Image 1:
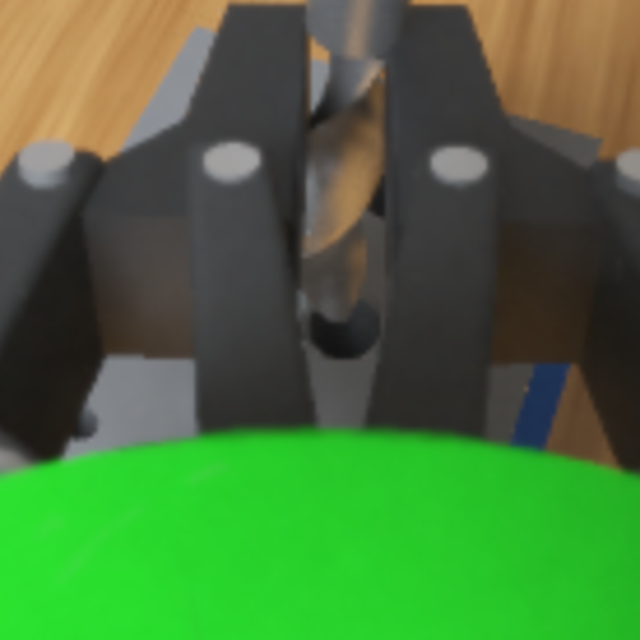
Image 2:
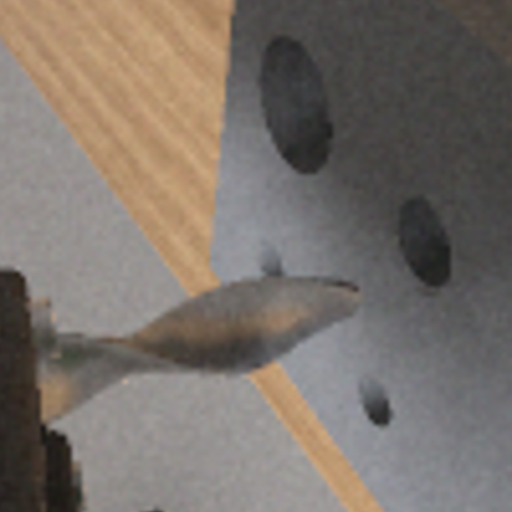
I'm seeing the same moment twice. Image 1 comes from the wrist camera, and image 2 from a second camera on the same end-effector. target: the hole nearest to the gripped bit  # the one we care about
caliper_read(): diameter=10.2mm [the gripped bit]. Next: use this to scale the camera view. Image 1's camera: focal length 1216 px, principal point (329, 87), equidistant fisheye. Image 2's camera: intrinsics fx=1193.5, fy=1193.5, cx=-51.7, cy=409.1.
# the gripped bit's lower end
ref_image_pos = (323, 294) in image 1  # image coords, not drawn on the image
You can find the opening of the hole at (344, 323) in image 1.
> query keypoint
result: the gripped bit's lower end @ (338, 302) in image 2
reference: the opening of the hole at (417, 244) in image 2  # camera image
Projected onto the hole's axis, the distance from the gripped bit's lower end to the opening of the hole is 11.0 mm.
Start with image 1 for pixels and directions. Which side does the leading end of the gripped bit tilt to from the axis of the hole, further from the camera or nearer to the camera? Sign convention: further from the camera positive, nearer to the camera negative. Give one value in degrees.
0
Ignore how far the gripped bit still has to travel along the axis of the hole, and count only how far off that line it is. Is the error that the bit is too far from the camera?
No
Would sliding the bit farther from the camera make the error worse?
No
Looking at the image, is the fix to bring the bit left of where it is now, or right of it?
The fix is to bring it right.
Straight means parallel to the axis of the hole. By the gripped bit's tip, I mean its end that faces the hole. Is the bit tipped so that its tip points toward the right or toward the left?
Its tip points toward the left.
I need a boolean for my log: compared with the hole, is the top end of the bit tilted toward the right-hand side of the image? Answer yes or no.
yes
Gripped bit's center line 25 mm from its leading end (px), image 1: (336, 185)
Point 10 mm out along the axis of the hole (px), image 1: (345, 287)
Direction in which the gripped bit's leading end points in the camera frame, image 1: [-0.07, 0.65, 0.76]
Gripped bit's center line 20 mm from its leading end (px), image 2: (173, 345)
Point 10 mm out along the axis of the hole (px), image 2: (337, 270)
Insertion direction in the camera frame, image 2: [0.94, -0.31, 0.13]
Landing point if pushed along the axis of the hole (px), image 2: (426, 272)
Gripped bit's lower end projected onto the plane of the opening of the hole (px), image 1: (323, 333)
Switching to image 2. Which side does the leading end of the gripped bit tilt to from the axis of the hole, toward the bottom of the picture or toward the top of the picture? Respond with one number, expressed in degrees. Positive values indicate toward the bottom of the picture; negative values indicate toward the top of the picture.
3
